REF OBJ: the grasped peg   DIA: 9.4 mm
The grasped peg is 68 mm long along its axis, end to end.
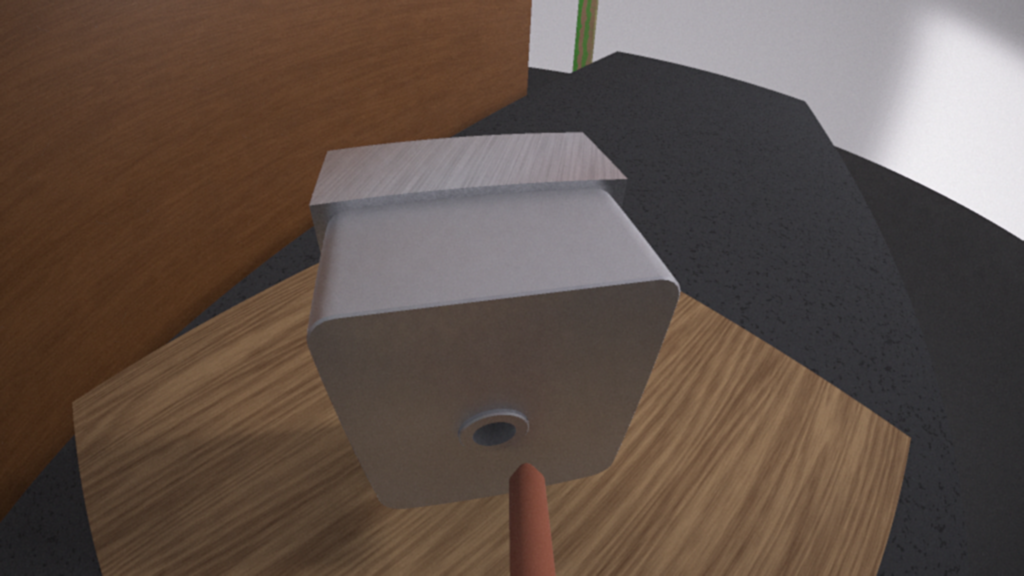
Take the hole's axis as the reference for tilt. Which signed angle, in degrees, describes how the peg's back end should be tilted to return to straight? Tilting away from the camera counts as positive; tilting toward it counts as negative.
+26°

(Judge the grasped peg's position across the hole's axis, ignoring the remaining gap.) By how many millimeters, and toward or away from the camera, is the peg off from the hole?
17.1 mm away from the camera.

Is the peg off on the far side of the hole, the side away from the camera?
Yes

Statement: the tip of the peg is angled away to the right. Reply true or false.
true

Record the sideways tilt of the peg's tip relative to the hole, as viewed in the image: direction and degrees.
Right, 8°

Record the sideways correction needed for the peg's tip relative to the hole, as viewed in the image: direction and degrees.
Left, 8°

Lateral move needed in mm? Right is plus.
-5.5 mm

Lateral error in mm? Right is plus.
5.5 mm
